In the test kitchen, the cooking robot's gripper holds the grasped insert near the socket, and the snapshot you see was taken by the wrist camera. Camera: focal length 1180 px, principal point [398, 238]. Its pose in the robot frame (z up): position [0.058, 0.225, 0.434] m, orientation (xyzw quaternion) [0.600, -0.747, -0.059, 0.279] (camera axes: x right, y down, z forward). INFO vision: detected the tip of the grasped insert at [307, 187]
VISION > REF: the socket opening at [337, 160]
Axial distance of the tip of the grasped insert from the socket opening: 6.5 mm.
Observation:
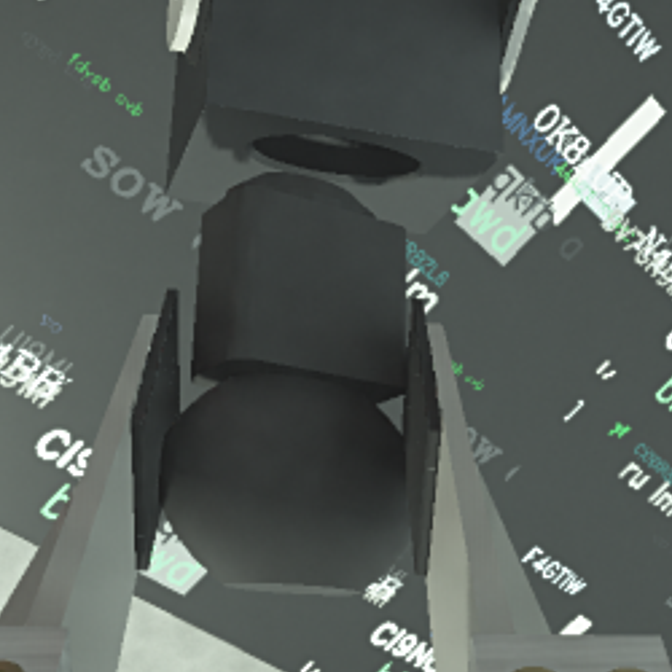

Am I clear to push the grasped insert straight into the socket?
No. Roll the grasped insert 14.7° counterclockwise, as seen from its back end. Shift the grasped insert 4.8 mm right and 3.1 mm farther from the camera. Then guide it straight in.
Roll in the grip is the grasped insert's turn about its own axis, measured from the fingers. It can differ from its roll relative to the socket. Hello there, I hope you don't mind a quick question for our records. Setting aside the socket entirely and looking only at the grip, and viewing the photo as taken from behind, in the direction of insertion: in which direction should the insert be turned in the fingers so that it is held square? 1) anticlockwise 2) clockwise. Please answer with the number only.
1
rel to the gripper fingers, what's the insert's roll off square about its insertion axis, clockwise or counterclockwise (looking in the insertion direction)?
clockwise
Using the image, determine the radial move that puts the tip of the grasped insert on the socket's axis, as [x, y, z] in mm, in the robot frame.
[-3.3, -4.6, -0.5]
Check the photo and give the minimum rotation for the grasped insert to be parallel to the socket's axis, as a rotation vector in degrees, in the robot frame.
[0, 0, 0]
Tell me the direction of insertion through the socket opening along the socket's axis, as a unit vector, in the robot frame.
[0.61, -0.35, -0.72]
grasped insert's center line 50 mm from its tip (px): [296, 505]
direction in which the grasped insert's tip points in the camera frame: [0.00, -0.92, 0.39]
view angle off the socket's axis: 63.3°
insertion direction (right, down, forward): [0.00, -0.92, 0.39]
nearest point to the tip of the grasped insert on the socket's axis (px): [336, 196]
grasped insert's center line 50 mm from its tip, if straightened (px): [296, 505]
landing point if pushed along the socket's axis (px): [308, 151]
